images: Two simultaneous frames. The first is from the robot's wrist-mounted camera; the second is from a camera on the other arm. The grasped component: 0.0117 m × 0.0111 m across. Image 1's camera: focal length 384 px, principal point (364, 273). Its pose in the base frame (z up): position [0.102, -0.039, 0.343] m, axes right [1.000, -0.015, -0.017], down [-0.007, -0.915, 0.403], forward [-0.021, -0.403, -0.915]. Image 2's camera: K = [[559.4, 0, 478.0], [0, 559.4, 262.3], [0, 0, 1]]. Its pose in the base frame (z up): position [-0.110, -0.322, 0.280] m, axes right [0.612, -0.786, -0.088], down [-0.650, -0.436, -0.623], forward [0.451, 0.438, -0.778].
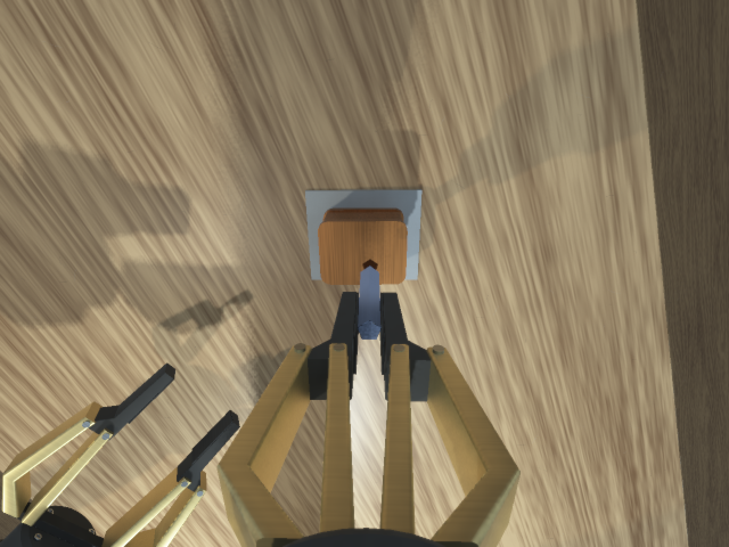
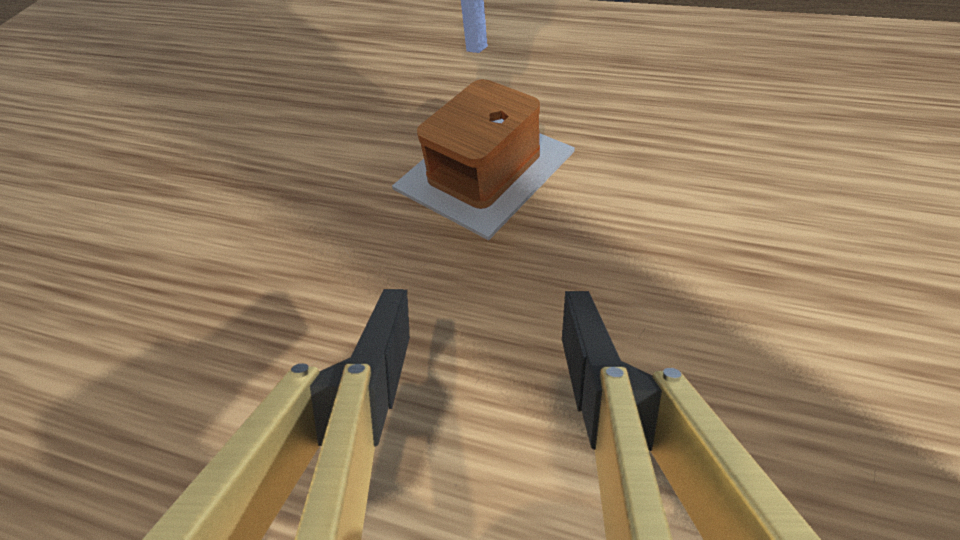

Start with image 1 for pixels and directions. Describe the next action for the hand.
Shift the grasped component 11.6 mm away from the viewer. Then push it straight in.
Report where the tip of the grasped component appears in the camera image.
(369, 274)
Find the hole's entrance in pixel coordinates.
(370, 266)
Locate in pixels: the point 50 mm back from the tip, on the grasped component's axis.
(369, 313)
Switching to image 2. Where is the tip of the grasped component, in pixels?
(476, 47)
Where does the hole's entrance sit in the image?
(498, 116)
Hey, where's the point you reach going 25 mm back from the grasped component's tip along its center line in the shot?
(471, 1)
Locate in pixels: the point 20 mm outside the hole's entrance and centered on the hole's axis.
(495, 87)
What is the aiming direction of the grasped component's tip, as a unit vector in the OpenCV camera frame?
[0.09, 0.62, 0.78]
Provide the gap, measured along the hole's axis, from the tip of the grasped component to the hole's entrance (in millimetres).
40.7 mm
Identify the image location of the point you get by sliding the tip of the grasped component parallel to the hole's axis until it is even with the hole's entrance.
(482, 110)
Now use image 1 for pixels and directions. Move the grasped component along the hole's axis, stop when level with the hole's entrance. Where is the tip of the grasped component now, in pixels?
(370, 252)
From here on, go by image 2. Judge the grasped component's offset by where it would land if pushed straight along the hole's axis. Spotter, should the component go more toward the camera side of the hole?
Yes
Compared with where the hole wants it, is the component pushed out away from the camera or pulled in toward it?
Pushed out
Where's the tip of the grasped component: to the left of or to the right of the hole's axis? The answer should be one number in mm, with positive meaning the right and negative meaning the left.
-8.9
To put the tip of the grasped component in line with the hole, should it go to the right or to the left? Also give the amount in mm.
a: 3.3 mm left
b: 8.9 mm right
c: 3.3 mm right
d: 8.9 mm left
b
